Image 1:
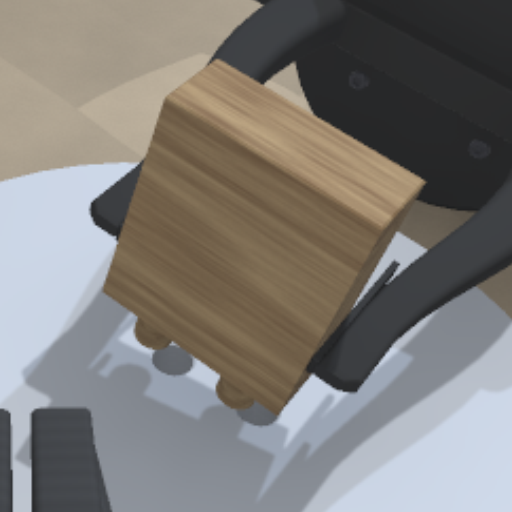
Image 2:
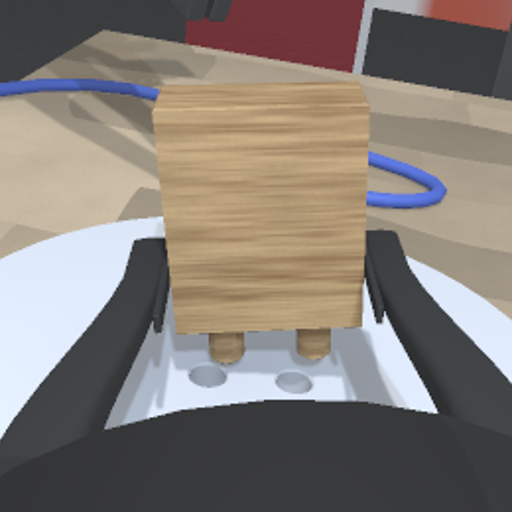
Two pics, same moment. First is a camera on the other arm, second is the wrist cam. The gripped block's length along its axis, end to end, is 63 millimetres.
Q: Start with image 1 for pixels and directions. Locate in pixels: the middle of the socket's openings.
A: (214, 382)

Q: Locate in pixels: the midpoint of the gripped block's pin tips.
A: (192, 364)

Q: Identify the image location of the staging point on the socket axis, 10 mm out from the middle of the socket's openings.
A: (222, 349)

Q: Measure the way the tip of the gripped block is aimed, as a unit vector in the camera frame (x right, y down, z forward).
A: [-0.16, 0.70, 0.70]

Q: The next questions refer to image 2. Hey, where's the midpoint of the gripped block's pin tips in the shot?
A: (270, 352)

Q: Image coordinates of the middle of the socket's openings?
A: (251, 377)

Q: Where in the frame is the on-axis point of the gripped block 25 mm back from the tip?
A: (267, 260)

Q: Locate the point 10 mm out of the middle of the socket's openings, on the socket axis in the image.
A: (256, 343)

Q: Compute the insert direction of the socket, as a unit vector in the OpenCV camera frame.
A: [-0.15, 0.86, 0.49]

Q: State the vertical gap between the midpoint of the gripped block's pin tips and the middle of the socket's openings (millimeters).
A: 5

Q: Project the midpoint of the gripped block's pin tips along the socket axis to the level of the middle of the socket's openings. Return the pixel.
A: (268, 370)

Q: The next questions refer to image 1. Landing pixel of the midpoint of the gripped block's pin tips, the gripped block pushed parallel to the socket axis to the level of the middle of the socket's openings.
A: (189, 382)

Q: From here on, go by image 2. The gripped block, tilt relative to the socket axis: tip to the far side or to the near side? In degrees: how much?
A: 0 degrees

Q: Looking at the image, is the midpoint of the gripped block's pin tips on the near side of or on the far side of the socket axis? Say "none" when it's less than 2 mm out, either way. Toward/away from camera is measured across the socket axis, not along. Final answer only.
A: far side

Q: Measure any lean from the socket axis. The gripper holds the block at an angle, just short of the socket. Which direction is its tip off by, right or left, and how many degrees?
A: Right, 9 degrees

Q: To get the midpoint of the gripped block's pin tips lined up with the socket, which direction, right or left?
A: left

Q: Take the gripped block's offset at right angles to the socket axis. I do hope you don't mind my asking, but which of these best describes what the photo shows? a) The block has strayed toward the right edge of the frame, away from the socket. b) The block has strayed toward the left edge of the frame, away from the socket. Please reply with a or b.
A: a

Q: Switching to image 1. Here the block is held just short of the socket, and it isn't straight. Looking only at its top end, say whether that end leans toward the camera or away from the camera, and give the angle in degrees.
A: Toward the camera, 4°

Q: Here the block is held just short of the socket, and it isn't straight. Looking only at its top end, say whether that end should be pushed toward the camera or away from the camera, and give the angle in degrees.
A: Away from the camera, 4°

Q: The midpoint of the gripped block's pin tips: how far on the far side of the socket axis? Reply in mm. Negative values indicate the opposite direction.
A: -2
